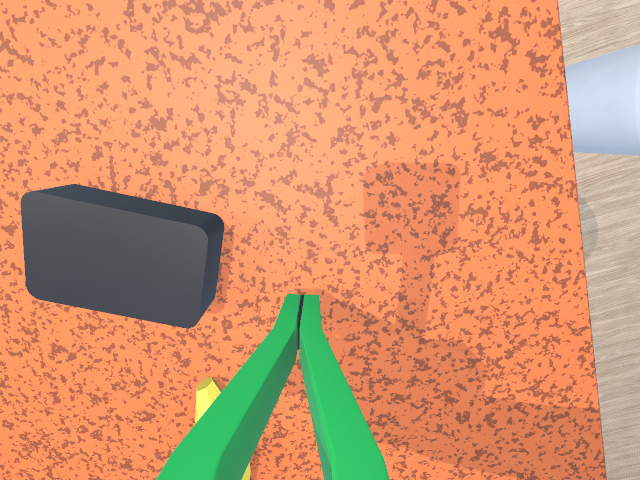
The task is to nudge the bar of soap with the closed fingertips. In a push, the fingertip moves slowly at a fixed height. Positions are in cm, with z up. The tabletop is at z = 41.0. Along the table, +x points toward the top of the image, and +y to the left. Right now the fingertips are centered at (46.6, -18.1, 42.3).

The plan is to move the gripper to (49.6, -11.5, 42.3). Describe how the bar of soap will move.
It slides, and turns counterclockwise by about 15° (seen from above).
